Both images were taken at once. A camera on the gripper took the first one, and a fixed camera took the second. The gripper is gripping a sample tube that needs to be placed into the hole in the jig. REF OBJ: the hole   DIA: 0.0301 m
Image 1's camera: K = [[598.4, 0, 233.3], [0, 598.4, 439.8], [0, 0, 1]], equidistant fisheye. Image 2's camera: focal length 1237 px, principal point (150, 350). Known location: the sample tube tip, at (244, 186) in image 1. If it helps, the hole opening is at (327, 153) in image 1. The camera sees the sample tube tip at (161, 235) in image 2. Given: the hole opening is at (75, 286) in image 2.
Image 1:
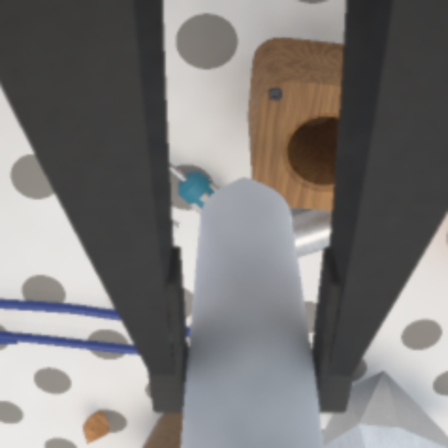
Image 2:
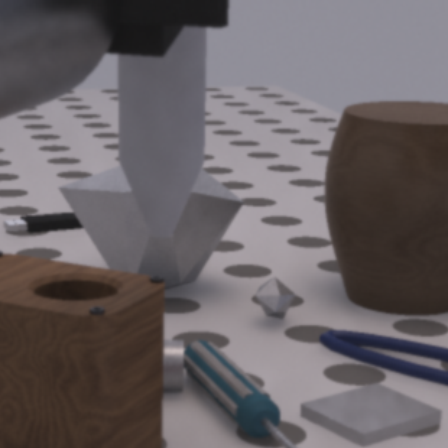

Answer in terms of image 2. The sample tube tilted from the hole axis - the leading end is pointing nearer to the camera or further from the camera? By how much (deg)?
Further, 2°
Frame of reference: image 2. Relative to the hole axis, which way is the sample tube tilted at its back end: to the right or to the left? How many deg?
Left, 1°
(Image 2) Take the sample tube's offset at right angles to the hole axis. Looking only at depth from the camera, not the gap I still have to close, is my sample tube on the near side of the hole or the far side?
It's on the near side.
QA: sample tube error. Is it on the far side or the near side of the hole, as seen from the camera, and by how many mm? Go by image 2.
Near side, 10.6 mm
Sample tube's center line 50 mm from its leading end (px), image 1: (247, 264)
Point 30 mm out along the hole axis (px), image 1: (338, 191)
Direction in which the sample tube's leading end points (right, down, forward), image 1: [0.00, -0.77, 0.64]
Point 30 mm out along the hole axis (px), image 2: (75, 203)
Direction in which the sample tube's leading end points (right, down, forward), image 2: [0.00, 0.93, 0.37]
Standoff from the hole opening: 21.7 mm
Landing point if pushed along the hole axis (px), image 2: (160, 295)
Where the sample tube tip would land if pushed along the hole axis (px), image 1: (243, 159)
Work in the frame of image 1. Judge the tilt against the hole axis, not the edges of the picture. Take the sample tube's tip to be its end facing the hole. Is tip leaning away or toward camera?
away
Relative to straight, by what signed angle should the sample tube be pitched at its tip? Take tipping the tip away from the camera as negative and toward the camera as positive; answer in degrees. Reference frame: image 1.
+2°
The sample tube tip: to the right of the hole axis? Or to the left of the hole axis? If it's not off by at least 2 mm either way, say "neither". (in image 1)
Left
